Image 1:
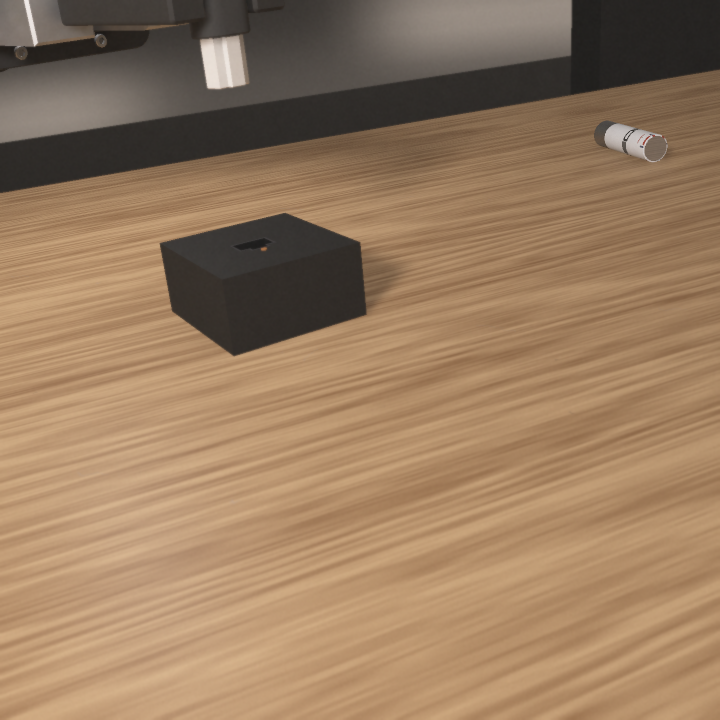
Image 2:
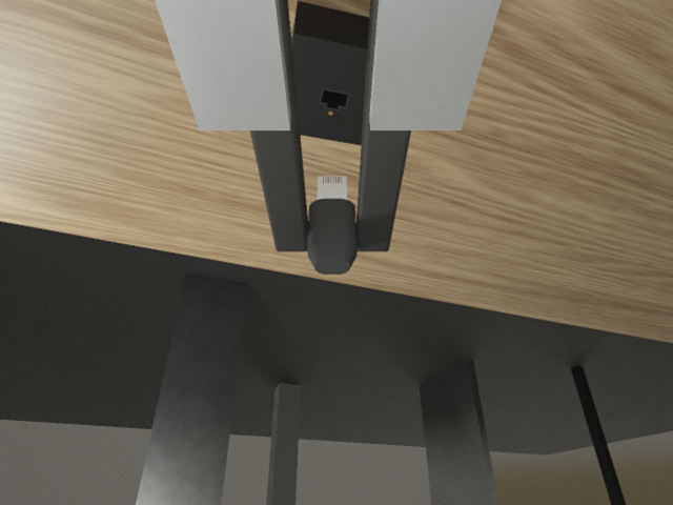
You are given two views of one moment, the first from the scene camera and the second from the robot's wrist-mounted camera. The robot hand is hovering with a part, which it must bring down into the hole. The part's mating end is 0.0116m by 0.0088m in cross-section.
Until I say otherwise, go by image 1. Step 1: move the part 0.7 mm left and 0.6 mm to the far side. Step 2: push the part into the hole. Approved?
No. That move goes the wrong way. Turn the part 13 deg clockwise, as seen from its rear end. Move the part 0.7 mm right and 0.6 mm to the far side. Then slide it straight in.
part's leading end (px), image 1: (228, 86)
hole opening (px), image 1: (252, 244)
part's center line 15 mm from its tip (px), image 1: (221, 36)
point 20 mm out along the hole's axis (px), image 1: (244, 186)
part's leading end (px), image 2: (332, 181)
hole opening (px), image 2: (334, 98)
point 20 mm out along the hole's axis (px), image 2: (334, 127)
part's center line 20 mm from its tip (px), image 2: (332, 219)
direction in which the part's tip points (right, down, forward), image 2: [-0.01, -0.83, 0.56]
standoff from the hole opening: 52.3 mm
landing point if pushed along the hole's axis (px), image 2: (332, 98)
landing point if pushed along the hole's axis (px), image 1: (250, 245)
